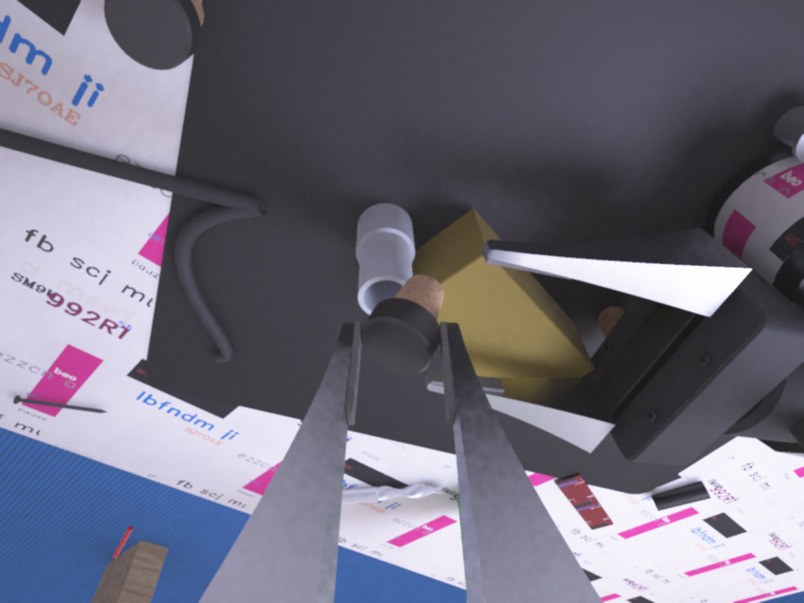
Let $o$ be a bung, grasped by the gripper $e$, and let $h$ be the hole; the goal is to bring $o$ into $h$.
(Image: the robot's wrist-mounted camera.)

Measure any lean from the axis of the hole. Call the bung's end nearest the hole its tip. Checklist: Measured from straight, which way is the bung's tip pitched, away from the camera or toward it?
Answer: The tip is pitched 2° away from the camera.

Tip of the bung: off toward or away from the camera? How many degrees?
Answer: Away, 2°

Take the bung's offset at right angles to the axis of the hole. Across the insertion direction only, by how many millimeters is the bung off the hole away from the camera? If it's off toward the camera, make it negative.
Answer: -9.6 mm

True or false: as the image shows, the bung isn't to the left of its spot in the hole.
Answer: True

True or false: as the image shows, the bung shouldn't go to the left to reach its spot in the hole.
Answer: False

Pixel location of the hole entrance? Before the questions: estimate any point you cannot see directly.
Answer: (386, 298)

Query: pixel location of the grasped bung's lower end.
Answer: (424, 291)

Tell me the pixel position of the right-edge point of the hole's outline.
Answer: (408, 296)

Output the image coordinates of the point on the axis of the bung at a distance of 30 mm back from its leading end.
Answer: (394, 348)

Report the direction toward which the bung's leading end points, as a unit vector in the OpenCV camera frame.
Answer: [0.35, -0.60, 0.72]

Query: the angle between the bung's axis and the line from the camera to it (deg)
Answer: 42°

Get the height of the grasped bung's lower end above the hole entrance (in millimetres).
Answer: 9.0 mm

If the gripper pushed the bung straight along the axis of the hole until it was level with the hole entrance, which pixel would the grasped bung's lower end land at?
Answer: (423, 275)
